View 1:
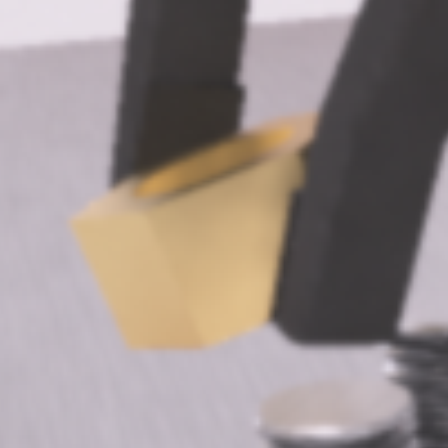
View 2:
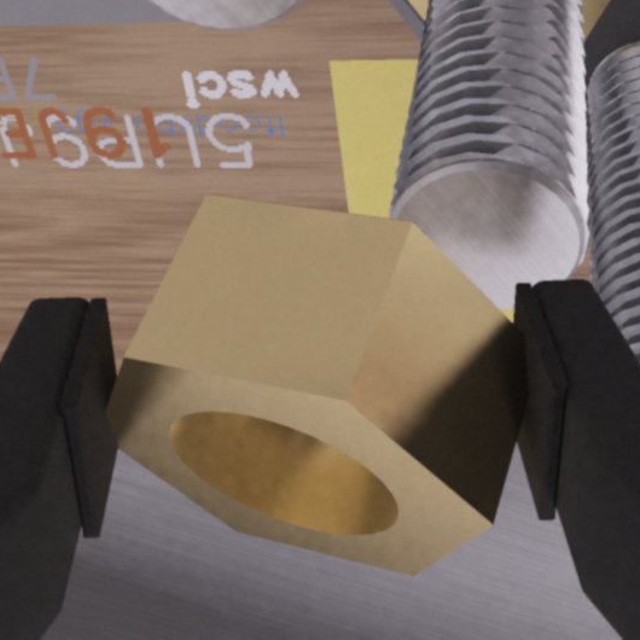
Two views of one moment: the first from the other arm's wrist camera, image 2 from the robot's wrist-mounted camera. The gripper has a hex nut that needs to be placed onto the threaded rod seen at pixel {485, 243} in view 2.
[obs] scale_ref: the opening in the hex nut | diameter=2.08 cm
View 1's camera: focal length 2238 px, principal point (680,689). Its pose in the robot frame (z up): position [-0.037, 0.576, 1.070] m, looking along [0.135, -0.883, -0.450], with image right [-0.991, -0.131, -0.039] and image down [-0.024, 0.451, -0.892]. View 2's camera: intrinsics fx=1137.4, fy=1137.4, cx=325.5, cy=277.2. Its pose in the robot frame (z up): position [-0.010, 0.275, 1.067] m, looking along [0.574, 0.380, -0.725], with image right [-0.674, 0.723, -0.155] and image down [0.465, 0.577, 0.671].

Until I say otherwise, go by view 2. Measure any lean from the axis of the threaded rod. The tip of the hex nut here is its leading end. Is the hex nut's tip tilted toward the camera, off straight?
Yes.
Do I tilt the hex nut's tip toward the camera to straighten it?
No.
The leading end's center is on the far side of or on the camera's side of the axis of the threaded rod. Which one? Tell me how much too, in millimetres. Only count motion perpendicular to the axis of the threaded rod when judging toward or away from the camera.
1.6 mm to the far side
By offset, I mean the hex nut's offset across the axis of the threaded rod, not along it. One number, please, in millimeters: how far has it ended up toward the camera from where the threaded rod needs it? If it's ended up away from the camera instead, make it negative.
-1.6 mm
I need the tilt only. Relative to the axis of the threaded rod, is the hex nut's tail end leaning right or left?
left
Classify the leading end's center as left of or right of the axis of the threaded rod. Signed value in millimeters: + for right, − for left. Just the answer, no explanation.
-12.2
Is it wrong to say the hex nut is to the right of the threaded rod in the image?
Yes
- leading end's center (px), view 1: (270,293)
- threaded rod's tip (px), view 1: (334,402)
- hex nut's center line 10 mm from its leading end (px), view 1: (237,216)
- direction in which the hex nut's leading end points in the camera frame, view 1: [0.33, 0.85, 0.41]
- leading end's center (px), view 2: (345,316)
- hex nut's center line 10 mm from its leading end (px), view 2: (309,407)
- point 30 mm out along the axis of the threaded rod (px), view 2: (465,489)
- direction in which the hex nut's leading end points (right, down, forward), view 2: [0.33, -0.79, 0.52]
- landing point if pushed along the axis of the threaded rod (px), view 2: (361,238)
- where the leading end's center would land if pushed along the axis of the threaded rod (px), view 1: (281,380)
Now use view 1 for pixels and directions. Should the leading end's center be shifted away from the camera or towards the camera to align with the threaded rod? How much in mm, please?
10.7 mm towards
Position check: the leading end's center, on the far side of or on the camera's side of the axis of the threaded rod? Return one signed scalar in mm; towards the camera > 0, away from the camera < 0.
-10.7
